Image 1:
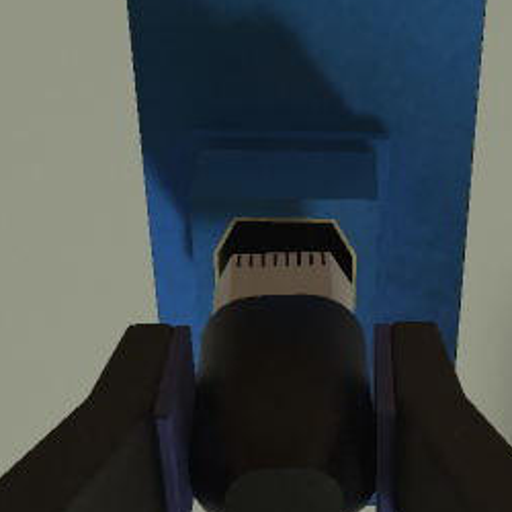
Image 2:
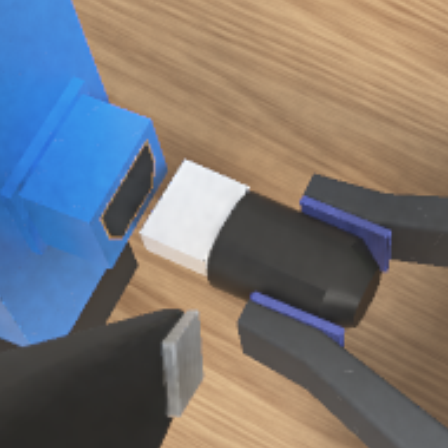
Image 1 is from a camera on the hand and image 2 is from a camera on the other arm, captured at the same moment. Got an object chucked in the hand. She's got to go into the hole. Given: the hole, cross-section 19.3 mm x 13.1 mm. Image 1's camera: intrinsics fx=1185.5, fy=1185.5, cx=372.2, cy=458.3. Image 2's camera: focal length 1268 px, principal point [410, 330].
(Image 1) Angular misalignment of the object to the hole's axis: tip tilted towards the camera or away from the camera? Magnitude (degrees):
Away, 1 deg
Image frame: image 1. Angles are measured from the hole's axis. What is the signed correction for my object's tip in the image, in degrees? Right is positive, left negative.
3°
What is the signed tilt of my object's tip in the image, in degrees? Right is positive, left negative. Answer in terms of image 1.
-3°
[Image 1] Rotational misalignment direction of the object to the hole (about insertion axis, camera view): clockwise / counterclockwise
counterclockwise
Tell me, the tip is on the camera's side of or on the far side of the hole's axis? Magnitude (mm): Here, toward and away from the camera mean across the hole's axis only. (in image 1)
0.0 mm
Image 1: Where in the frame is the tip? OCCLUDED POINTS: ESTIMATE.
[283, 293]
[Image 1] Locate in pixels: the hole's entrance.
[285, 263]
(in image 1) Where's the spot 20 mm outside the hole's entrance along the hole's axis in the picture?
[278, 337]
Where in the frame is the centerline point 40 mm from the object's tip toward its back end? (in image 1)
[284, 470]
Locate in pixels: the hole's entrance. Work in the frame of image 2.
[130, 195]
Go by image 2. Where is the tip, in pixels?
[167, 209]
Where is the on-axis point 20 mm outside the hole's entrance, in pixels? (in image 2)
[217, 228]
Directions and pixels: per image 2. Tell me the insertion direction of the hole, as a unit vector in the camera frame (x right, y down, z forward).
[-0.92, -0.35, 0.16]
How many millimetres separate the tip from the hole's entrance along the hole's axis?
8.5 mm
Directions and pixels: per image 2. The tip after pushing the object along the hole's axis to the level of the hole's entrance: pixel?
[130, 196]
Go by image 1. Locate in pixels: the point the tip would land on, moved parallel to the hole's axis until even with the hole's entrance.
[285, 262]
